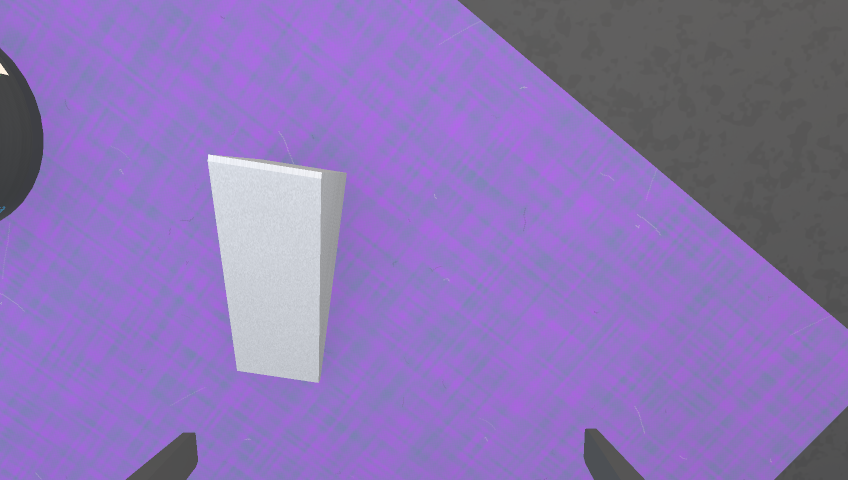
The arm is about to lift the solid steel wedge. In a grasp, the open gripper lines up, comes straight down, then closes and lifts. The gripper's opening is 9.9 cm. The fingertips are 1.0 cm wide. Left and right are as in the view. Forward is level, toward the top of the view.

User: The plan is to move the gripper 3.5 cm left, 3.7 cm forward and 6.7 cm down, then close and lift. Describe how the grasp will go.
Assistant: It's held firmly, and lifts cleanly.

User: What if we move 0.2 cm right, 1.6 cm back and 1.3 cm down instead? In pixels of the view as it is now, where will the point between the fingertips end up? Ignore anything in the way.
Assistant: (402, 468)

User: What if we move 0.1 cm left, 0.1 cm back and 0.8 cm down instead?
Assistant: (388, 430)
